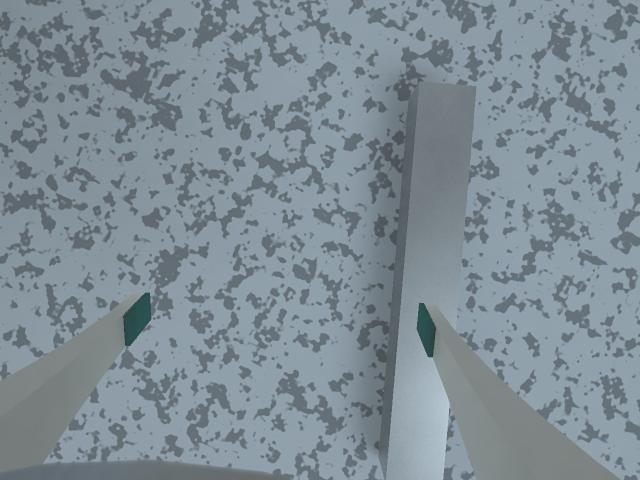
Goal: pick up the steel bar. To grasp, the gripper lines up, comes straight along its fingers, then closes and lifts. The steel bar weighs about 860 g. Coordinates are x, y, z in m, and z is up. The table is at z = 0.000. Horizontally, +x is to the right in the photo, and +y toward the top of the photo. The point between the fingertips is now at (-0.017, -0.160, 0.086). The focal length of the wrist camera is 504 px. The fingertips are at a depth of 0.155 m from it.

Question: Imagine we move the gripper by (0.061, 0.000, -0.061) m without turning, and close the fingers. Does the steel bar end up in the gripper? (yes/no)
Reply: yes

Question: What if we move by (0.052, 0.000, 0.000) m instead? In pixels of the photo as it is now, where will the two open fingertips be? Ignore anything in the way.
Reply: (320, 304) and (586, 314)

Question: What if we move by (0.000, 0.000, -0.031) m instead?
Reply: (179, 294) and (401, 302)
